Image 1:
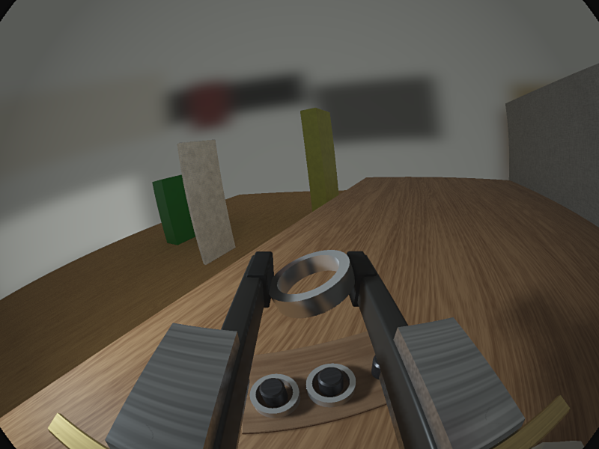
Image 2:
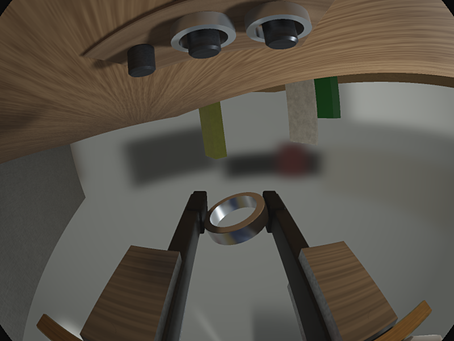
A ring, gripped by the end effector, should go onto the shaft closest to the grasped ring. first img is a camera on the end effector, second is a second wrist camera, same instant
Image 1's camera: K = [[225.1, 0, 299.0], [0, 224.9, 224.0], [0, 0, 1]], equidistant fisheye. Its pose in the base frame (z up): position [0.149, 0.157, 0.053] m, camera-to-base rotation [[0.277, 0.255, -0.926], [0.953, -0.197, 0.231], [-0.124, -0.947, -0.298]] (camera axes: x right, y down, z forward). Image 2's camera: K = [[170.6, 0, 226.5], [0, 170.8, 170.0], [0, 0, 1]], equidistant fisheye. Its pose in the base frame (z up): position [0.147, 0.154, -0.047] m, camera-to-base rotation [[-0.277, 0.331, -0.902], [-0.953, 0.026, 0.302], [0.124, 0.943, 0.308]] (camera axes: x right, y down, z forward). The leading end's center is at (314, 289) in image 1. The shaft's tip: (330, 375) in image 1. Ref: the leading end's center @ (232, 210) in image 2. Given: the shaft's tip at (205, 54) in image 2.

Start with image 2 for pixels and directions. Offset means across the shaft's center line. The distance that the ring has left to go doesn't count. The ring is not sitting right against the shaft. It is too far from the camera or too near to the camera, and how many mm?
Too near to the camera, by 12.4 mm.
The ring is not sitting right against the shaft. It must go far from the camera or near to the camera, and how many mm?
Far from the camera, by 12.4 mm.
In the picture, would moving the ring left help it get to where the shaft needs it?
Yes
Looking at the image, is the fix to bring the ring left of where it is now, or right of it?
The fix is to bring it left.
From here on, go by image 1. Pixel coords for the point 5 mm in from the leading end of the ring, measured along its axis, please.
(310, 279)
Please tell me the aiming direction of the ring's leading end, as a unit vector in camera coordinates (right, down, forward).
[0.38, 0.89, 0.27]
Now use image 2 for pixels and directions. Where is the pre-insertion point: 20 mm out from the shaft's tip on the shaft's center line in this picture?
(209, 88)
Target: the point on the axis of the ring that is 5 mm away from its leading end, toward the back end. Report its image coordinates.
(236, 217)
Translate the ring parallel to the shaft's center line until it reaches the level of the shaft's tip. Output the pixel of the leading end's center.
(211, 44)
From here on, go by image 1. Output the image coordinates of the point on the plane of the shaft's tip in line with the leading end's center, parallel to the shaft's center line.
(325, 390)
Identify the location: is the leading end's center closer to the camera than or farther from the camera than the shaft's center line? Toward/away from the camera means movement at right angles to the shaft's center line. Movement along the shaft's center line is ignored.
Closer
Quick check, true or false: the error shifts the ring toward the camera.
True
